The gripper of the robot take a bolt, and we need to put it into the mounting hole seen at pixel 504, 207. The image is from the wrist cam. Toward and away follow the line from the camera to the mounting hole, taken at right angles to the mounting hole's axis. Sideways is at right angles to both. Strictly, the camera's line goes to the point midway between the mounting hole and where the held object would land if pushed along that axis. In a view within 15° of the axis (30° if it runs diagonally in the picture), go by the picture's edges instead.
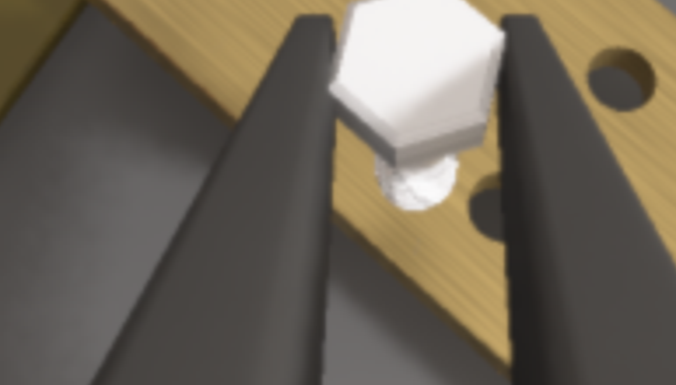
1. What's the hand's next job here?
Swing the bolt's back end 4 degrees right and 2 degrees farther from the camera, pivoting on its bottom. Shift the bolt 12.4 mm right and 5.9 mm farther from the camera. Then guide it straight in.
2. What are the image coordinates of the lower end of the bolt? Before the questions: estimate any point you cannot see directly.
(415, 172)
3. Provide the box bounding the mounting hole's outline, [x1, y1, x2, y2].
[467, 171, 541, 243]
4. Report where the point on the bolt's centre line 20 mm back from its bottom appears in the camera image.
(415, 117)
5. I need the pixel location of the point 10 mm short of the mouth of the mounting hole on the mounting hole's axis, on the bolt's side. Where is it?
(515, 185)
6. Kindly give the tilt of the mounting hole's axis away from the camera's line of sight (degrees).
19
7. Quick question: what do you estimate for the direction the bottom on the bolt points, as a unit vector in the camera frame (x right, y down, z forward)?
[0.00, 0.35, 0.94]
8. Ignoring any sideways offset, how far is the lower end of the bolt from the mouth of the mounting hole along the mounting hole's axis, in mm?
17.8 mm
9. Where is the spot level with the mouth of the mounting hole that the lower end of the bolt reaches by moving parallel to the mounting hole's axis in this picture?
(405, 212)
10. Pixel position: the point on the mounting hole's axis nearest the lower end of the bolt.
(524, 166)
